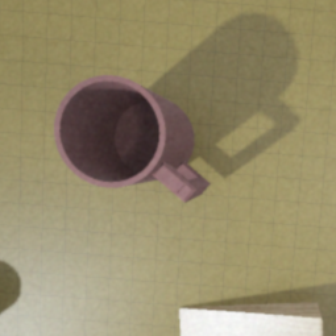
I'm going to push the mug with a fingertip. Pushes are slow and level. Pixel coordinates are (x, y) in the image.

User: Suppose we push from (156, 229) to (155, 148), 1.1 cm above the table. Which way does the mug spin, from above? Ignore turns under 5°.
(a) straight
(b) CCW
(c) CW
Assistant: a

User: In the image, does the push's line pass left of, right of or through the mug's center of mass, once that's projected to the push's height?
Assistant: Through it

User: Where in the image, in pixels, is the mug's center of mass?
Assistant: (144, 142)

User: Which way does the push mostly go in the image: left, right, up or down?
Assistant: up
